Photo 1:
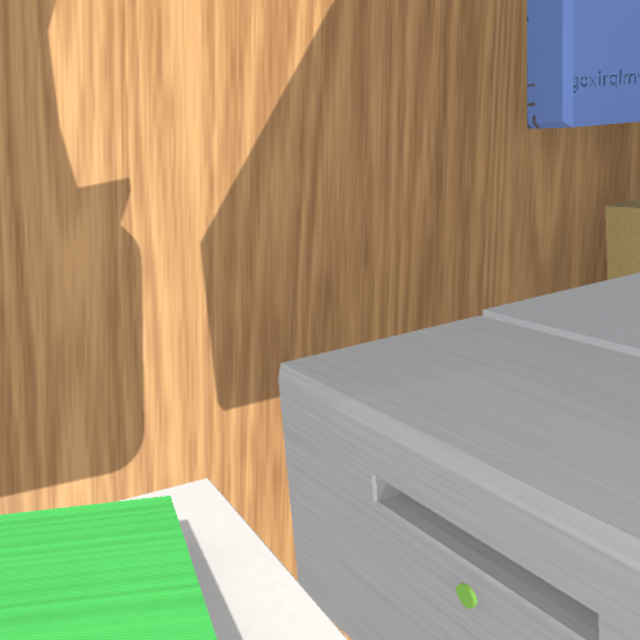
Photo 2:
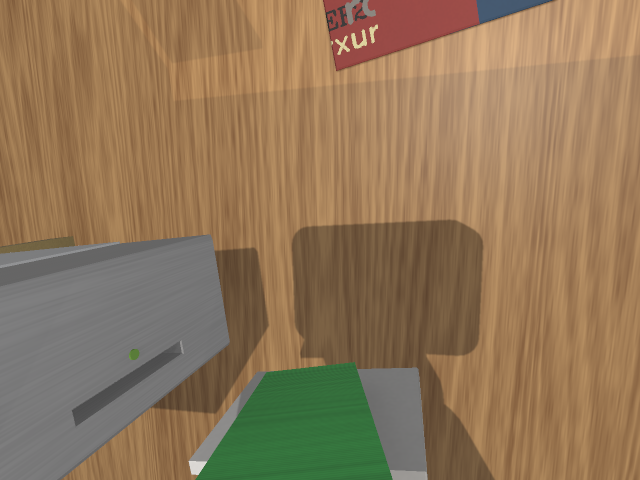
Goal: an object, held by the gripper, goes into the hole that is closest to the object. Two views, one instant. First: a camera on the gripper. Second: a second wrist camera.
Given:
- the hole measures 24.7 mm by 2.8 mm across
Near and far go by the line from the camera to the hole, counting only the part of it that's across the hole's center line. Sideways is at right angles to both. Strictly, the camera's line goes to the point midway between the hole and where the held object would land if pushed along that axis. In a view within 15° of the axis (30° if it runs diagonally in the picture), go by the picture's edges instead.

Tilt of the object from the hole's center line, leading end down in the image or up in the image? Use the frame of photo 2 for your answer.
down

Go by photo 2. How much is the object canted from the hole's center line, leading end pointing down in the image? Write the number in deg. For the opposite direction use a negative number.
4

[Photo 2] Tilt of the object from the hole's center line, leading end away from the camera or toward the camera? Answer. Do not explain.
toward

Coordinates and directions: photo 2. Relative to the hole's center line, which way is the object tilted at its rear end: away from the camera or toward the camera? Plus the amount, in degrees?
3 deg away

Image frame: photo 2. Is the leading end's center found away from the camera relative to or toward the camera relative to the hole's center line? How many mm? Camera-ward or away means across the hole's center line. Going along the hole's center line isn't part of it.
2.7 mm away

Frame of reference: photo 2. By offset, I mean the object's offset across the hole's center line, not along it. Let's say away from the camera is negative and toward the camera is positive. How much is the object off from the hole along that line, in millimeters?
-2.7 mm
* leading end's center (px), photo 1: [266, 554]
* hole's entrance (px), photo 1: [465, 548]
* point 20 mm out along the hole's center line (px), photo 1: [262, 617]
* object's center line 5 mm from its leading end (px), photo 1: [207, 571]
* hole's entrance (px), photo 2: [137, 376]
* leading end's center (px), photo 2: [229, 413]
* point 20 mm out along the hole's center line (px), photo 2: [229, 381]
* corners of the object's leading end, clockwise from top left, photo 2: [256, 371], [258, 381], [190, 474], [187, 460]
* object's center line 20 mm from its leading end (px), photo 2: [343, 414]
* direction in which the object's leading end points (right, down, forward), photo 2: [-0.96, 0.11, 0.25]
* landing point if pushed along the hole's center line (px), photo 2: [141, 405]
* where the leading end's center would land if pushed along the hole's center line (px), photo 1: [465, 491]
